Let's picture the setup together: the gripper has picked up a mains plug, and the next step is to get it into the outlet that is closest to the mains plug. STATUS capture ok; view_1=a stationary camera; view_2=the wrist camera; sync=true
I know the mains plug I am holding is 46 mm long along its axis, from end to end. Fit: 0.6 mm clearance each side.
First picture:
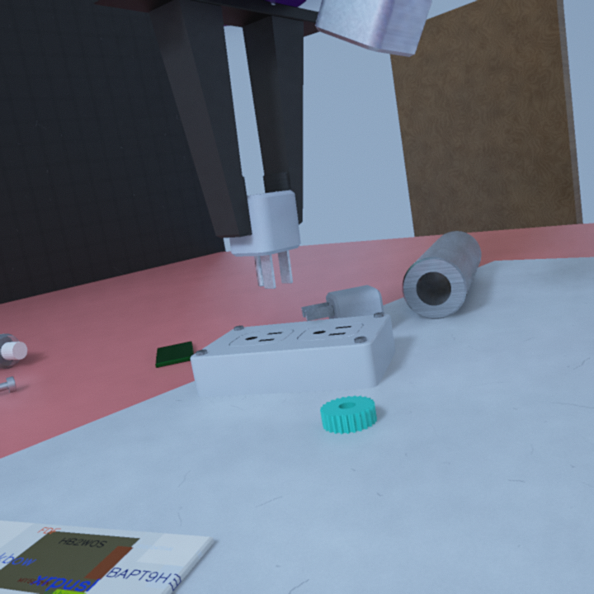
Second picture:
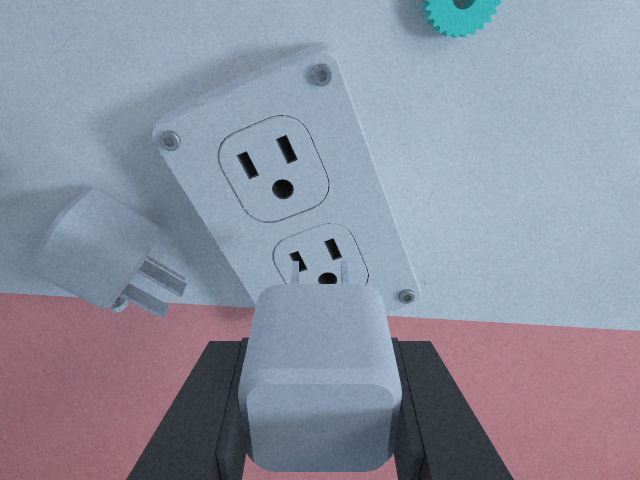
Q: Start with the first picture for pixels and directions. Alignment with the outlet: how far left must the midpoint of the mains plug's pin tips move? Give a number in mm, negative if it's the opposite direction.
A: 9.4

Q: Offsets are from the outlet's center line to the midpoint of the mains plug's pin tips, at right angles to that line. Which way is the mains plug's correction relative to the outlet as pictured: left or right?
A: Left

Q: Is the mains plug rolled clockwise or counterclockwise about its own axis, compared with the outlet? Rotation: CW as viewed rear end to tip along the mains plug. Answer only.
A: clockwise

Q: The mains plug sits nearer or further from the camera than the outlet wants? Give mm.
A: Nearer, 8.0 mm.

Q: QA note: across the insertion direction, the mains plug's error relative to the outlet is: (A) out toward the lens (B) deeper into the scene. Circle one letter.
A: A

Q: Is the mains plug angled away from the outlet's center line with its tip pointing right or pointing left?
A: left

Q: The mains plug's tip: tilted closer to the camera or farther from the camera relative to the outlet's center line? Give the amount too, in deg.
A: 0.6° farther
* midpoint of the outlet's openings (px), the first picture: (261, 337)
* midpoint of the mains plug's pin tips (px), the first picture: (271, 285)
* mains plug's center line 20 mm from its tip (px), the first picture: (266, 246)
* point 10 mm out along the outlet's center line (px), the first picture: (258, 318)
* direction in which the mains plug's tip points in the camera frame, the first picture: [0.13, 0.98, 0.17]
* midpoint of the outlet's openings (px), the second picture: (321, 267)
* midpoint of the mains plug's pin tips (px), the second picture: (319, 285)
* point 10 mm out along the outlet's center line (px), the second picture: (322, 284)
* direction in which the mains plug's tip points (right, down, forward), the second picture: [0.00, -0.48, 0.88]
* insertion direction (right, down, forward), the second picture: [-0.02, -0.51, 0.86]
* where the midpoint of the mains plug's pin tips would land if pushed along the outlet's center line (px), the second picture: (318, 236)
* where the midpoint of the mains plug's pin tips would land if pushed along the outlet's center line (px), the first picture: (280, 337)

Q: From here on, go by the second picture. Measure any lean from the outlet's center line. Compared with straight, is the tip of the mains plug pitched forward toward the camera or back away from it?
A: The tip is pitched back away from the camera.
